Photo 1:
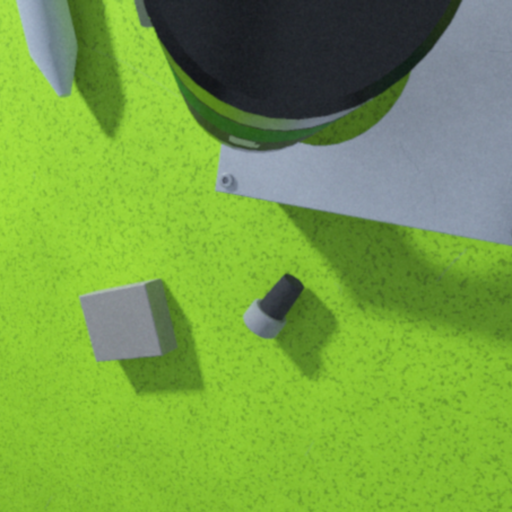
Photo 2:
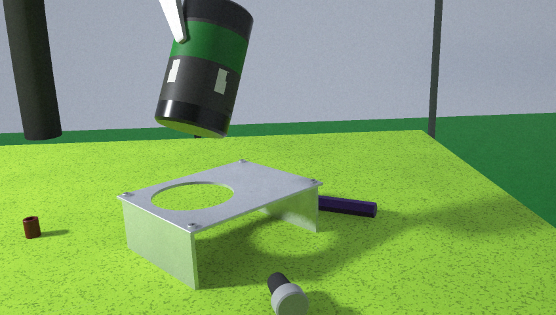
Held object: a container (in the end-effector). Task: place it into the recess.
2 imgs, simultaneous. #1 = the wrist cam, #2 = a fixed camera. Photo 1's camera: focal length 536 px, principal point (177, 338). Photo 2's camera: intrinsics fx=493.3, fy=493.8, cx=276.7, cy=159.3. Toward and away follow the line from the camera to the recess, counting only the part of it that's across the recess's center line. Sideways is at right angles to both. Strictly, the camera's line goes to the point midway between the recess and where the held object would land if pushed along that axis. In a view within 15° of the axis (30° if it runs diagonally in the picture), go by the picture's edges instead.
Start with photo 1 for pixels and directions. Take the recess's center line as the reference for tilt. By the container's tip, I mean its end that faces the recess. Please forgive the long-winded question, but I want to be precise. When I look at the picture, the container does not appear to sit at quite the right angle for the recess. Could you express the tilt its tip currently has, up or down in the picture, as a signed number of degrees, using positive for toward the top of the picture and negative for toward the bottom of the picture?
-13.3°
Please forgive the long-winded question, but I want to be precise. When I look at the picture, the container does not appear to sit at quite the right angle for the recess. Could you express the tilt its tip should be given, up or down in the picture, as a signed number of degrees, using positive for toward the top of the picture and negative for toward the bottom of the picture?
+13.3°
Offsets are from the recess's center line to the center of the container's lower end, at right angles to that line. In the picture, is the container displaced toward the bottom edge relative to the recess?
Yes
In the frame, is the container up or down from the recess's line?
It's down from the line in the frame.
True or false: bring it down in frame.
False
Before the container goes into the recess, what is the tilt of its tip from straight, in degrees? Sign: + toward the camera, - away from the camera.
-23.7°
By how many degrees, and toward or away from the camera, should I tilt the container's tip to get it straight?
23.7 degrees, toward the camera.
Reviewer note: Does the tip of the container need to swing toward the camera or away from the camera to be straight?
The tip needs to swing 23.7° toward the camera.
